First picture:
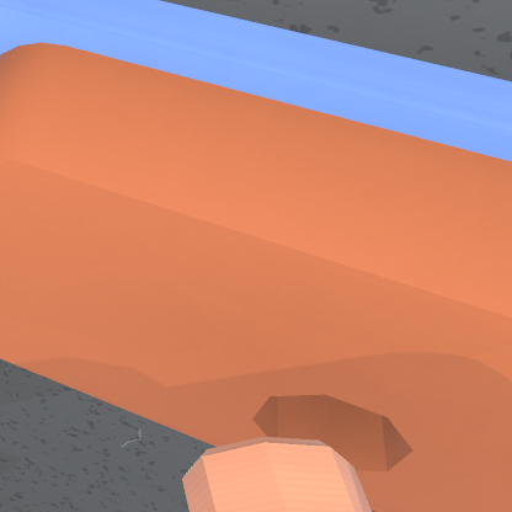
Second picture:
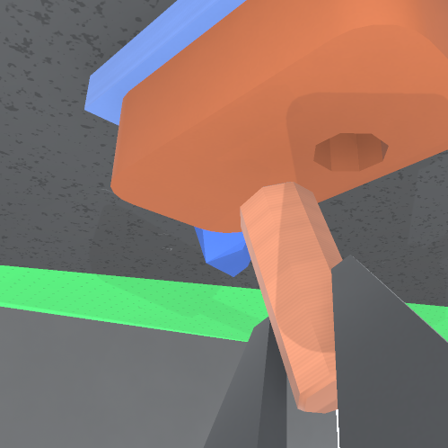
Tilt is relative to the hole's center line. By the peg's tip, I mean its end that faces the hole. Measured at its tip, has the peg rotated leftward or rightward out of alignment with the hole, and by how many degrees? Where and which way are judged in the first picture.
Leftward, 19°
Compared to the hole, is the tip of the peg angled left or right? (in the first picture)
Left.
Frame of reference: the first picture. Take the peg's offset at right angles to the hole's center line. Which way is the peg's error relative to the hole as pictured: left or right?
Left
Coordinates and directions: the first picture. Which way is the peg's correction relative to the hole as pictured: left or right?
Right
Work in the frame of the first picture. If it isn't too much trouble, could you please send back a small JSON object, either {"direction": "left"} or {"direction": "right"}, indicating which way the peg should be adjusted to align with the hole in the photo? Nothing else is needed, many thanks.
{"direction": "right"}
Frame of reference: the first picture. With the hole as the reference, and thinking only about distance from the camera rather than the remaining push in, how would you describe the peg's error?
Closer to the camera than the target
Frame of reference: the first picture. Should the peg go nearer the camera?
No
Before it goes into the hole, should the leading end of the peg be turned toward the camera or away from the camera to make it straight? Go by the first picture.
away
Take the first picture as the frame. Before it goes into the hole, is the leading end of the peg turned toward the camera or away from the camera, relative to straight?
toward
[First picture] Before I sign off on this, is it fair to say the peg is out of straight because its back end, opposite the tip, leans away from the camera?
Yes
